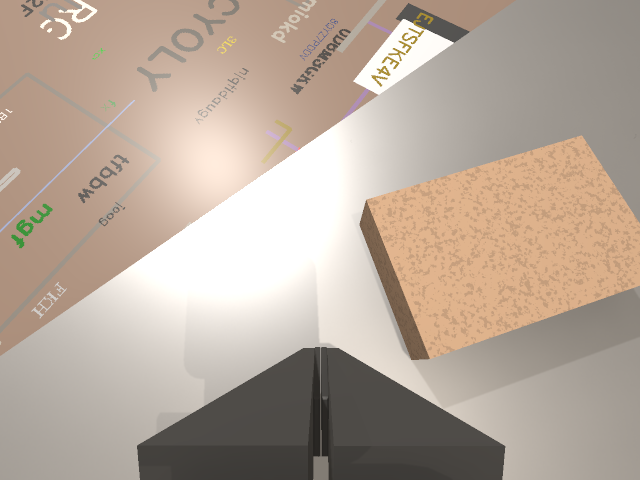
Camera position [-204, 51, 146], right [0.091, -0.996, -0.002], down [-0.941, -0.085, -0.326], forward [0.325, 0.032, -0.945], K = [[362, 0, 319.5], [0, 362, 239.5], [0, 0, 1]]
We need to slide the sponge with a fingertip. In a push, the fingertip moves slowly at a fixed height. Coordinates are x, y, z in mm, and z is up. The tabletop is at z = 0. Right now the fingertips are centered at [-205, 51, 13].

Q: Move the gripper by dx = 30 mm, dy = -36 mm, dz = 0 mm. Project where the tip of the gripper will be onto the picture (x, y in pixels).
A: [426, 292]

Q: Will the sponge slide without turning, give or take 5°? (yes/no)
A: yes

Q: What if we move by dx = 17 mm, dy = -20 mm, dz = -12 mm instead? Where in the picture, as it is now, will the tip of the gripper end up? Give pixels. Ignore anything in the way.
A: [376, 328]

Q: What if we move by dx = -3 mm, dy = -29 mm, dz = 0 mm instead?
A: [404, 388]
